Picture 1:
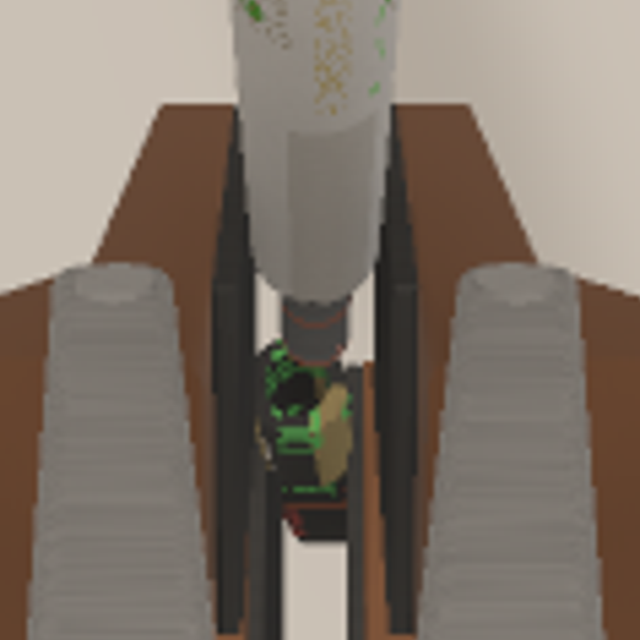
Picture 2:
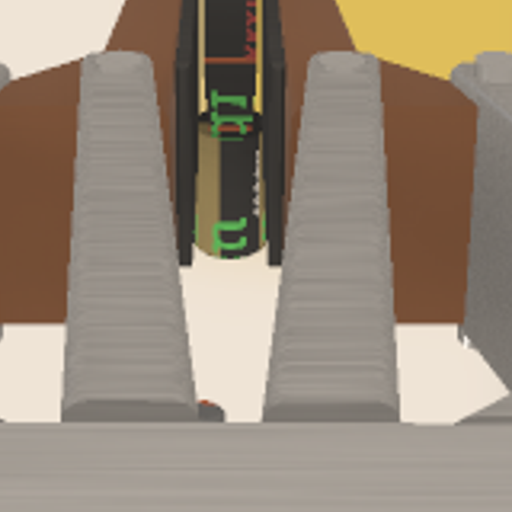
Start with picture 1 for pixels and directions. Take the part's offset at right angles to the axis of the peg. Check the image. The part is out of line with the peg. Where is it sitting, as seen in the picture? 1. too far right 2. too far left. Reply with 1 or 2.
2

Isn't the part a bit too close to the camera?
No

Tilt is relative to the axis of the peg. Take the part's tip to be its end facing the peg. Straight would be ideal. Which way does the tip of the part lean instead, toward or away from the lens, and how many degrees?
Away from the lens, 3.9°

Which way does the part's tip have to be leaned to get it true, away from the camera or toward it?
Toward

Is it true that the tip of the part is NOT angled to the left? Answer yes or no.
no

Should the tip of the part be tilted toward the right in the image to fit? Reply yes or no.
yes

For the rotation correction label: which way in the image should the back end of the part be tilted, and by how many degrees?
Left, 3.8°
